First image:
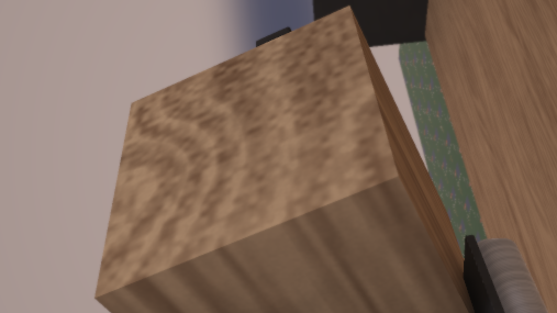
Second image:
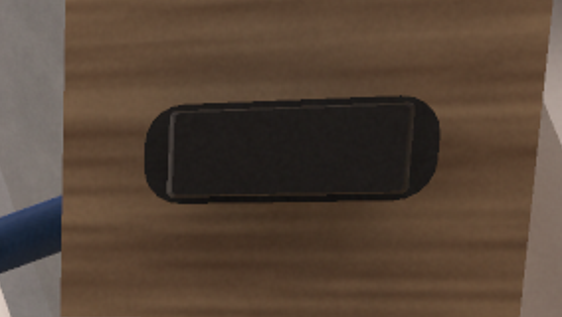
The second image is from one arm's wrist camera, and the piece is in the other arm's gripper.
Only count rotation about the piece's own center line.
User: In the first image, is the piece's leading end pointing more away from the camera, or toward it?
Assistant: Away
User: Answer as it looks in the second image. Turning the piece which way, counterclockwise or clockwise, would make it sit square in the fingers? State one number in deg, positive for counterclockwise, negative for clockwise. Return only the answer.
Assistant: 20
